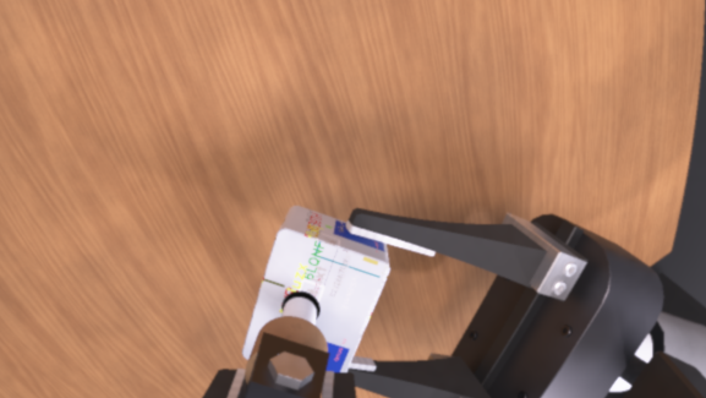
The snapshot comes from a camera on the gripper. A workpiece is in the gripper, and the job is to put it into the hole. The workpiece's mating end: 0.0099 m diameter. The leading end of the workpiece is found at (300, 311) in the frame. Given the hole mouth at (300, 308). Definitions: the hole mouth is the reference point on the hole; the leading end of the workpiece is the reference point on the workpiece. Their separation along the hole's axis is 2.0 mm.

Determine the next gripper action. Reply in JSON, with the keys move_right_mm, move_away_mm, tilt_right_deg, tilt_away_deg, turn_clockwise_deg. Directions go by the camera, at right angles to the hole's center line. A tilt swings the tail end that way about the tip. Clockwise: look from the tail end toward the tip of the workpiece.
{"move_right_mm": 0.0, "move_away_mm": 0.0, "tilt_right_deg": 0, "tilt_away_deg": 0, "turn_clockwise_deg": 0}
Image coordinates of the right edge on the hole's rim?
(318, 312)
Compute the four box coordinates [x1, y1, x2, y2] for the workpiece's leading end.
[284, 297, 315, 325]
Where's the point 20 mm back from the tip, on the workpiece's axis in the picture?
(291, 348)
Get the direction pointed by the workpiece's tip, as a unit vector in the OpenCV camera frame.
[-0.02, -0.40, 0.92]
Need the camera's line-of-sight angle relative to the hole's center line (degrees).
29
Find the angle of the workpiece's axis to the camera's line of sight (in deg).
30
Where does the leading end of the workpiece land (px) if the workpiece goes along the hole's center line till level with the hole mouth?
(300, 308)
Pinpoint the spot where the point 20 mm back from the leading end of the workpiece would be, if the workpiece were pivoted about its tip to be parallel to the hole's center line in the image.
(291, 348)
